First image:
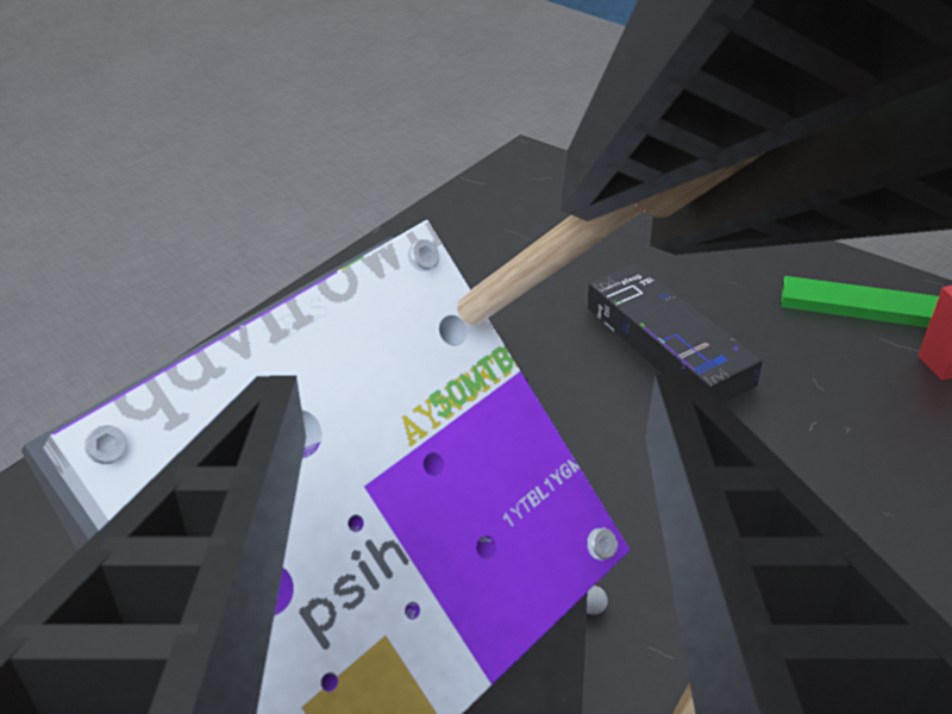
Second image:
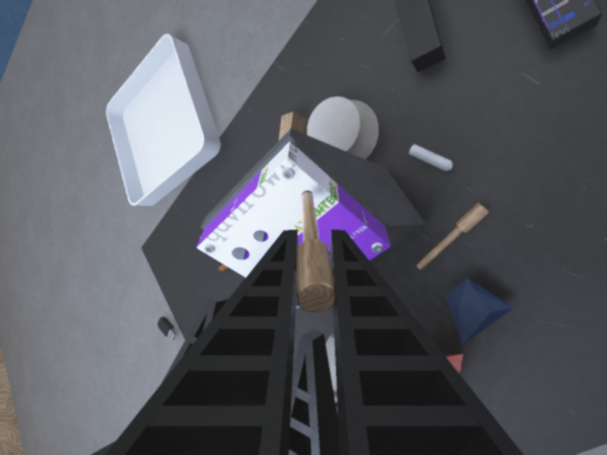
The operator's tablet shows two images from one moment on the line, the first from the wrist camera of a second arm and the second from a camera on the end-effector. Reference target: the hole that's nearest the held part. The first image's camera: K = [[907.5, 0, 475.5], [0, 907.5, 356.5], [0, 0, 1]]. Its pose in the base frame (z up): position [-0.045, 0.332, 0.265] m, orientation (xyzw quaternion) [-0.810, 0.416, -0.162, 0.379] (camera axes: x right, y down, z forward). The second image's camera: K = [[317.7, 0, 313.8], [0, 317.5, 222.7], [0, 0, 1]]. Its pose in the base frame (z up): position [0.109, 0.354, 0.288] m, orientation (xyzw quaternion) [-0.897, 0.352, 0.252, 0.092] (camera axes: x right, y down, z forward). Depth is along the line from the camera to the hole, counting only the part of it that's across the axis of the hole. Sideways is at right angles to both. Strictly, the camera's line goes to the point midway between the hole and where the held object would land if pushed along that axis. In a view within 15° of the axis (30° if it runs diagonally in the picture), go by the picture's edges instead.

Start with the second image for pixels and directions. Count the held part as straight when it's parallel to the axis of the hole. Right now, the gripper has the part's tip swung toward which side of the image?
Left
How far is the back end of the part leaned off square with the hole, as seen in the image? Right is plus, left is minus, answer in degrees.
2.8°
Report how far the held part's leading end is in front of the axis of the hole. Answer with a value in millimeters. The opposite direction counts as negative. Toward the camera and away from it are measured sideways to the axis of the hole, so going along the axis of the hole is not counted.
2.4
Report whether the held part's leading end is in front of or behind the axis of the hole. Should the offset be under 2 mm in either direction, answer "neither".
in front
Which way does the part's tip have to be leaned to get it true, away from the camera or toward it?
Toward
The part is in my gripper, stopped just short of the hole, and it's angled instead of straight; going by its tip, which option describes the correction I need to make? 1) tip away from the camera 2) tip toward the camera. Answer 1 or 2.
2
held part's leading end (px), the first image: [470, 310]
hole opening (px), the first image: [453, 330]
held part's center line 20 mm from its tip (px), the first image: [534, 264]
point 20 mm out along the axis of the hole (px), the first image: [506, 304]
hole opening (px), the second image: [307, 195]
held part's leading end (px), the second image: [307, 198]
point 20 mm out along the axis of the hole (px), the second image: [306, 219]
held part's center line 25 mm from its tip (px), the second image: [309, 222]
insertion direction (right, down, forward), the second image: [0.00, -0.61, 0.80]
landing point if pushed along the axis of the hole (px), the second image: [307, 191]
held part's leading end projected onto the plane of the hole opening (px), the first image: [455, 318]
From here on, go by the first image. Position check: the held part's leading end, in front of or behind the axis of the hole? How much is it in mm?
1.6 mm behind
